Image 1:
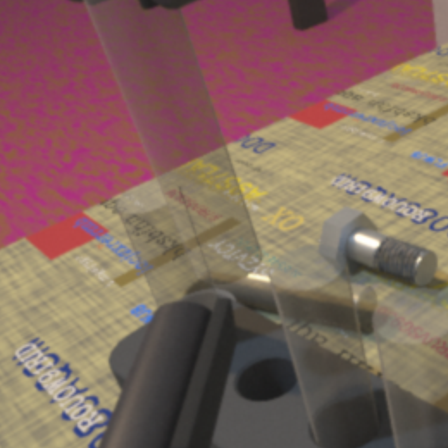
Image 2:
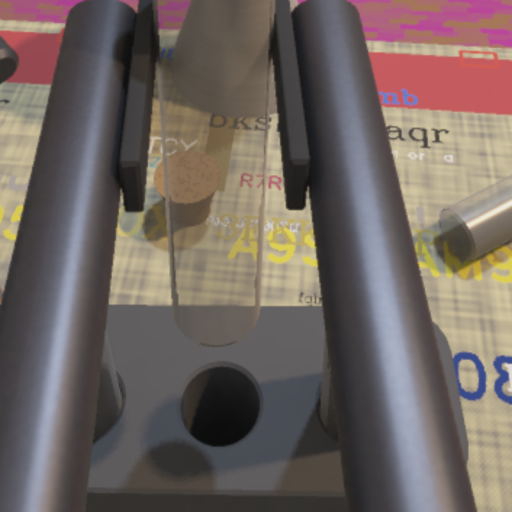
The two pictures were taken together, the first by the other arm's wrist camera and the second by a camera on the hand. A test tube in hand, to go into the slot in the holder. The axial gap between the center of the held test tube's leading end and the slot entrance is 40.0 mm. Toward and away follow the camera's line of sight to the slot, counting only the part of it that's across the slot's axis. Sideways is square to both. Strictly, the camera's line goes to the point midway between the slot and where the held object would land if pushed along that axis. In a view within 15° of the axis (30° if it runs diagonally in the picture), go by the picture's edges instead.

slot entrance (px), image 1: (267, 376)
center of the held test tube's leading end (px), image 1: (230, 266)
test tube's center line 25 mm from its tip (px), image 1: (199, 183)
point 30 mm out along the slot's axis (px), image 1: (242, 297)
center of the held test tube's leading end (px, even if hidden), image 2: (216, 308)
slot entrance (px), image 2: (219, 403)
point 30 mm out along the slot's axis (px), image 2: (213, 334)
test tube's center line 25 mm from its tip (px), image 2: (215, 231)
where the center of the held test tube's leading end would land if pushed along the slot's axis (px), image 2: (224, 403)
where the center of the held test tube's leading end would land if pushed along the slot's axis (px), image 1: (265, 375)
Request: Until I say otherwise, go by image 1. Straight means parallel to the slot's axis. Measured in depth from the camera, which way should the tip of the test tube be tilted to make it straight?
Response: Away from the camera
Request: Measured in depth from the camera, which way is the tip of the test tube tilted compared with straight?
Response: Toward the camera
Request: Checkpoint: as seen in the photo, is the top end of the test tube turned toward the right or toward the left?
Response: left
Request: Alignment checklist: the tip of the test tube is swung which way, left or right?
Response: right
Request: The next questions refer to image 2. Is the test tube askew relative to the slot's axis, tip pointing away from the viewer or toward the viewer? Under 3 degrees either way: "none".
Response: none
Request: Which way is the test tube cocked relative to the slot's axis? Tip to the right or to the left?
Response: left
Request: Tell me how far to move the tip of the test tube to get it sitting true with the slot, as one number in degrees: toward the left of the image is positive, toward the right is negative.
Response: -2°
